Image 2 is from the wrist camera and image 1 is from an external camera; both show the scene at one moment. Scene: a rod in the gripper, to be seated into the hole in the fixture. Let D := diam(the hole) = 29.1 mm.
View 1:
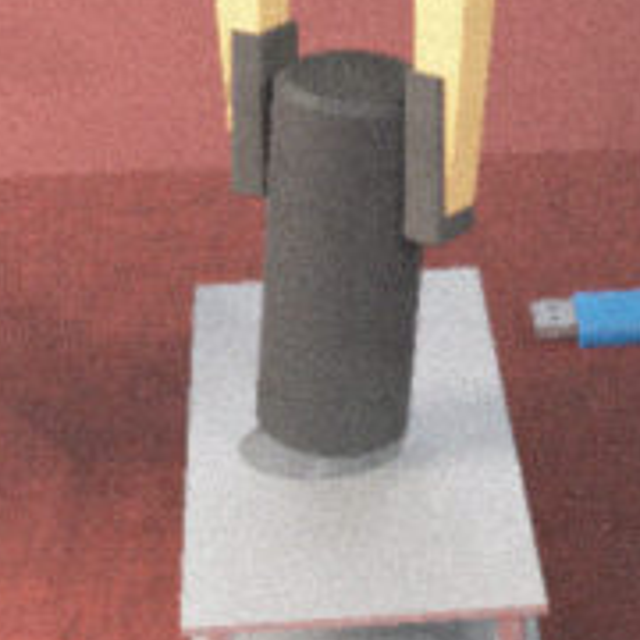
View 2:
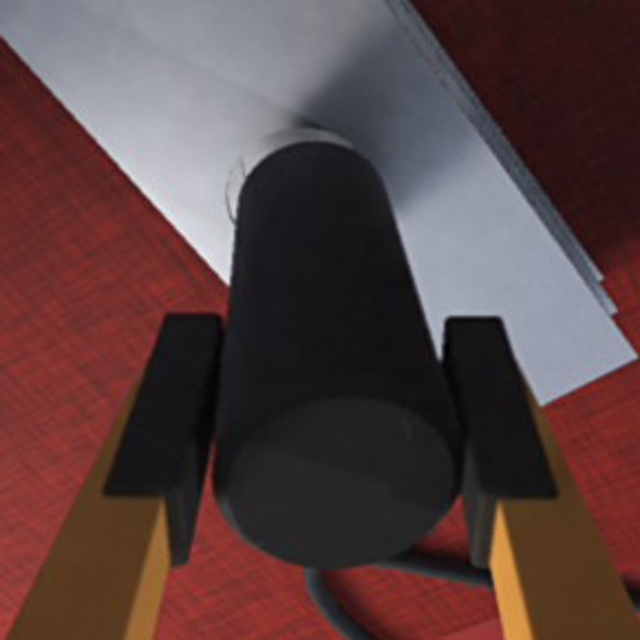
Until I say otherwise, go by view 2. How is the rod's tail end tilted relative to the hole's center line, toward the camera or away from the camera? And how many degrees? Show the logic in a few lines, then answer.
Leading end at (313, 207)
50 mm back along its center line: (331, 388)
If it were straight, that would be at (271, 392)
The difference has a component of 13.4 px toward the camera
At about 6.55 px/mm, that's 13.4 / 6.55 = 2.0 mm
Its tail end leans asin(2.0 / 50) = 2° that way, so its leading end points away from the camera
Answer: 2° toward

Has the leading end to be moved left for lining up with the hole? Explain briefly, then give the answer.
Leading end at (313, 207), hole at (304, 201)
Gap along the axis ≈ 3.6 mm
Pushed straight in, it lands at (314, 198)
Its miss has a component of 9.3 px right
Scale that way ≈ 5.47 px/mm
Offset = 9.3 / 5.47 = 1.7 mm
Answer: Yes

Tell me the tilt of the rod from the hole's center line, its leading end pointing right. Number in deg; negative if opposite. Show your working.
Leading end at (313, 207)
50 mm back along its center line: (331, 388)
If it were straight, that would be at (271, 392)
The difference has a component of 57.4 px right
At about 8.24 px/mm, that's 57.4 / 8.24 = 7.0 mm
Its tail end leans asin(7.0 / 50) = 8° that way, so its leading end points left
Answer: -8
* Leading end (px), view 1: (331, 426)
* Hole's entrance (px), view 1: (321, 444)
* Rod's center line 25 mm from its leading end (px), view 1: (340, 297)
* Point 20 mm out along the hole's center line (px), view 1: (314, 338)
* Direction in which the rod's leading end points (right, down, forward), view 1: [-0.06, 0.91, 0.40]
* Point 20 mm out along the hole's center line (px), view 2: (290, 257)
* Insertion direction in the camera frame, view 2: [0.05, -0.41, 0.91]
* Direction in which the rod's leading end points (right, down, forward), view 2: [-0.09, -0.41, 0.91]
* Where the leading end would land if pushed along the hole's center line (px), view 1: (332, 445)

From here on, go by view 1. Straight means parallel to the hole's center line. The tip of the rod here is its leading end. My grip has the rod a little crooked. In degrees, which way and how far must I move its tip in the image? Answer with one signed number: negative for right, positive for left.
-7°

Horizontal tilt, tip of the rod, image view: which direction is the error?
Left
